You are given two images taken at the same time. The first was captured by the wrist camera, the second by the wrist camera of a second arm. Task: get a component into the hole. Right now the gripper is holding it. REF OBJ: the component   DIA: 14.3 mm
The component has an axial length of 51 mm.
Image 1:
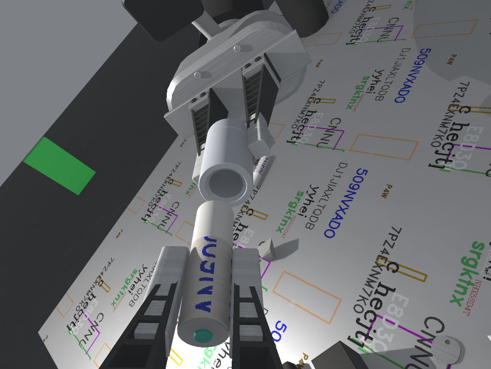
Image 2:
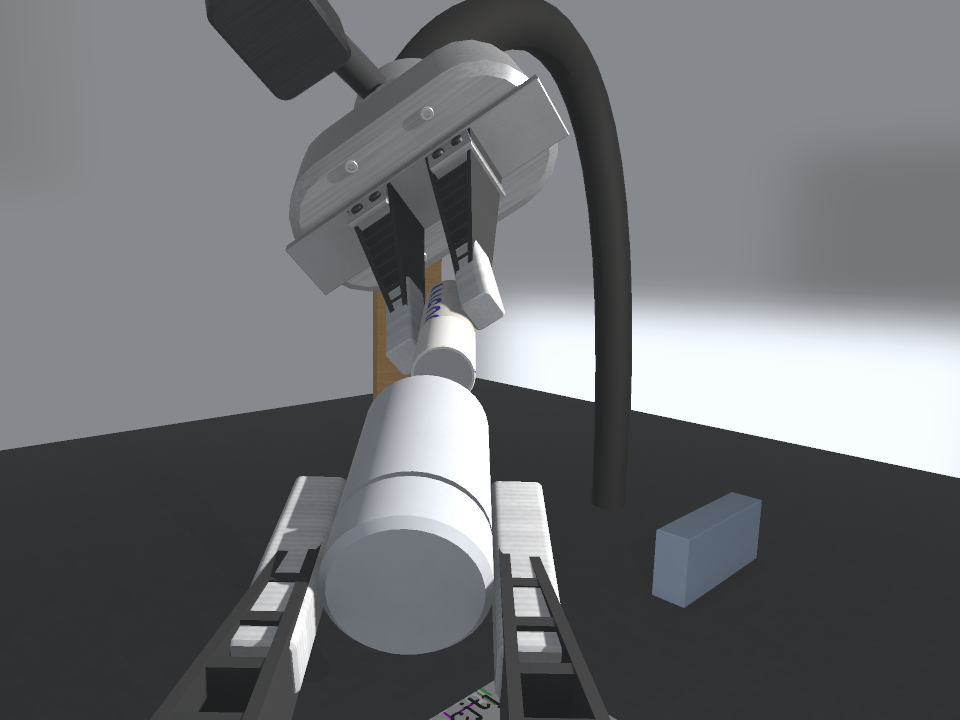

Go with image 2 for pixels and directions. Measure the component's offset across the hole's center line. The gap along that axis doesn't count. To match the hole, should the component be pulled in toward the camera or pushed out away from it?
Pushed out
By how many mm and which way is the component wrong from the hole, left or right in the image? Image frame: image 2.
2.0 mm right
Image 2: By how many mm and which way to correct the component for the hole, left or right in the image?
2.0 mm left
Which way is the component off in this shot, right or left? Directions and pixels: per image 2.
It's off to the right.
